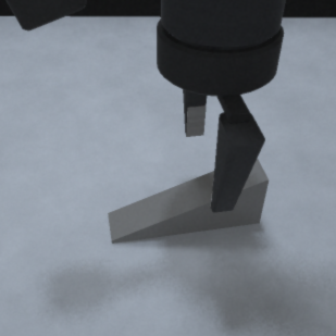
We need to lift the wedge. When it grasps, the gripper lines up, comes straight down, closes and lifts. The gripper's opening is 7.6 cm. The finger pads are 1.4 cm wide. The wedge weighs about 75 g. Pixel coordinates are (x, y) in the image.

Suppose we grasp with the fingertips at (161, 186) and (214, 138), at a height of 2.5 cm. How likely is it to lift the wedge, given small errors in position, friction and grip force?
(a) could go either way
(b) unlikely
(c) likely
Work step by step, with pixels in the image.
Way in: clear.
Between the pads: nothing. They close 0.2 cm short of it.
Answer: b
